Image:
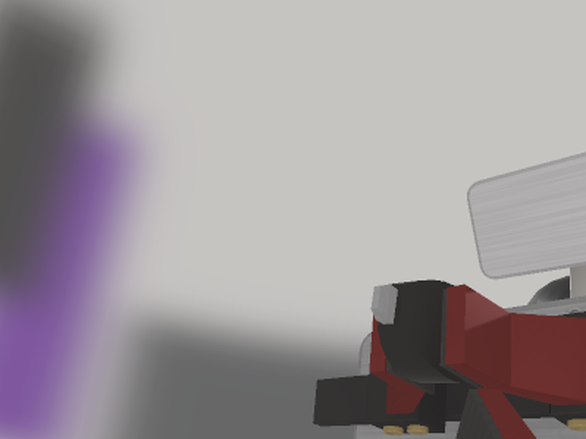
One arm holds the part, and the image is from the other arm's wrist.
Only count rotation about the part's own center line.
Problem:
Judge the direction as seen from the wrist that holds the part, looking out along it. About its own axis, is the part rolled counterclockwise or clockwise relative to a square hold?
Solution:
counterclockwise
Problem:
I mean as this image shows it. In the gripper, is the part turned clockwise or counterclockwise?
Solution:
clockwise
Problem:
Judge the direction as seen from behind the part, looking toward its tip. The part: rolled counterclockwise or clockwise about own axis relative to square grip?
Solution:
counterclockwise
